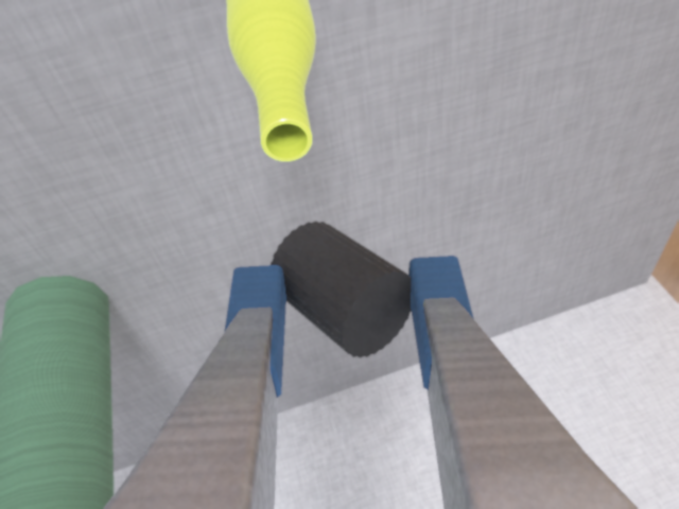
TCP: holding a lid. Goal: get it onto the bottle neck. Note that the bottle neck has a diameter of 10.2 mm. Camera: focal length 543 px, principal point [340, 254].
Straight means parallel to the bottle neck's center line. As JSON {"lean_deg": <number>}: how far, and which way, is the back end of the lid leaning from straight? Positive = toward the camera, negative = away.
{"lean_deg": 11}
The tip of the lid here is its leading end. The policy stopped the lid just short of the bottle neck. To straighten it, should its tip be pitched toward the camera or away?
Its tip should be pitched toward the camera.
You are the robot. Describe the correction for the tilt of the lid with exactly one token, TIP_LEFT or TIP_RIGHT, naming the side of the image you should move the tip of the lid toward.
TIP_RIGHT
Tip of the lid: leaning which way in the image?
Left
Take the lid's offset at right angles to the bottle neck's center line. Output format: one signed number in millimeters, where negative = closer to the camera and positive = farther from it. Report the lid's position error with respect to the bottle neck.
5.0
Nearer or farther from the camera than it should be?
farther
